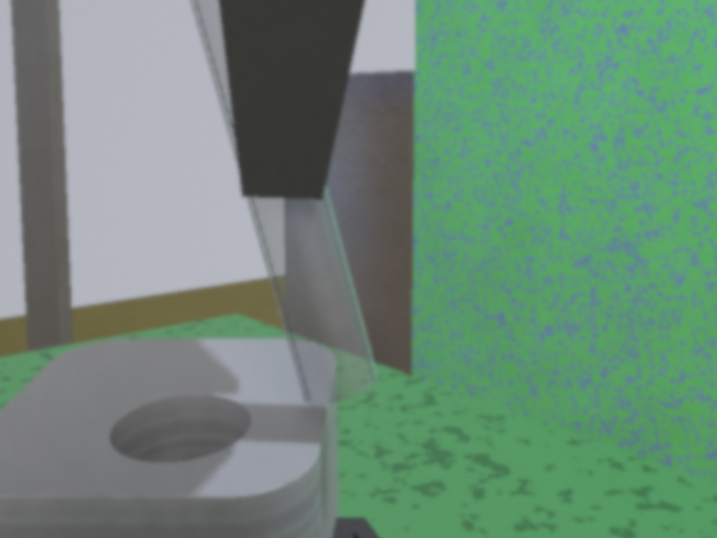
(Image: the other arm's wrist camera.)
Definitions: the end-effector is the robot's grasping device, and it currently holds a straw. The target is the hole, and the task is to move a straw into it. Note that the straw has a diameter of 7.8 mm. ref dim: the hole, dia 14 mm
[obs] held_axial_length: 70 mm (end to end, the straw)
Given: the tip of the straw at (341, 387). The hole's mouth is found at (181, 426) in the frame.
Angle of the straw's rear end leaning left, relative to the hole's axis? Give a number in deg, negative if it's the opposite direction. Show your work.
Tip at (341, 387)
10 mm back along its center line: (315, 294)
If it were straight, that would be at (339, 294)
The difference has a component of 22.9 px left
At about 10.09 px/mm, that's 22.9 / 10.09 = 2.3 mm
Its rear end leans asin(2.3 / 10) = 13° that way, so its tip points right
Final answer: 13
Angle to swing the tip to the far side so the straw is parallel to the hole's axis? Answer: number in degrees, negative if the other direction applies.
8
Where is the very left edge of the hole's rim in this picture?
(110, 432)
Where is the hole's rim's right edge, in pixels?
(251, 419)
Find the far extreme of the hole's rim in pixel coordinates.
(186, 395)
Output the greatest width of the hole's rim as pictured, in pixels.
143 px
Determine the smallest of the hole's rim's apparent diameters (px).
65 px
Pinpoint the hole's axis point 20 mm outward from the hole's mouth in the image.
(168, 236)
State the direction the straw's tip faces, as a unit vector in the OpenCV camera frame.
[0.25, 0.96, 0.14]
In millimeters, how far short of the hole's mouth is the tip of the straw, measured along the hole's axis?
3.9 mm
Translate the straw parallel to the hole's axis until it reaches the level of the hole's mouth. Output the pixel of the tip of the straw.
(341, 423)
